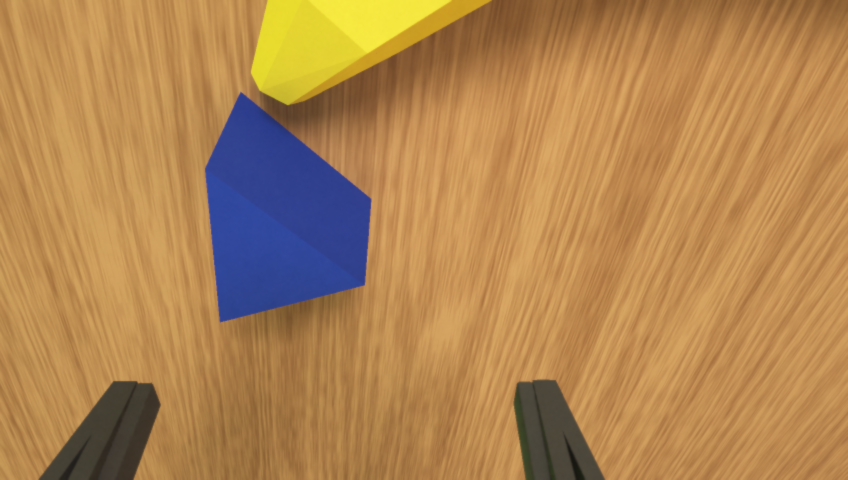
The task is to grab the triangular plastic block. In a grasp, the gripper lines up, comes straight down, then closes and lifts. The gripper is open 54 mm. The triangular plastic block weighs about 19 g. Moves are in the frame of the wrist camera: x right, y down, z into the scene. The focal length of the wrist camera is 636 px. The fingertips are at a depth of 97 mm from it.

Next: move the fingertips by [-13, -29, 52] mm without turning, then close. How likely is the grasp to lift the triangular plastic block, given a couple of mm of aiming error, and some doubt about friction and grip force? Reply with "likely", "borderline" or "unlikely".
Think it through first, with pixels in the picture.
Open fingertips: [193, 213] and [426, 214]
Their height above the table: 14 mm
Way in: clear.
The fingers overlap it by 19 mm from their tips.
Width at the pads: 28 mm
Once gripped, the pads press on it about 25° from head-on.
Weight: about 19 g
Center of mass: [277, 217], 4 mm horizontally from the middle of where it's gripped
The pads can hold that.
Answer: likely

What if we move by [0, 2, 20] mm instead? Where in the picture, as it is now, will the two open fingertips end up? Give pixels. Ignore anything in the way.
[204, 377] and [499, 376]

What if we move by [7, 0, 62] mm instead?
[291, 332] and [508, 332]

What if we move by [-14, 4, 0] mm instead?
[66, 417] and [425, 415]

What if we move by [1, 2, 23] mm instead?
[214, 371] and [501, 370]
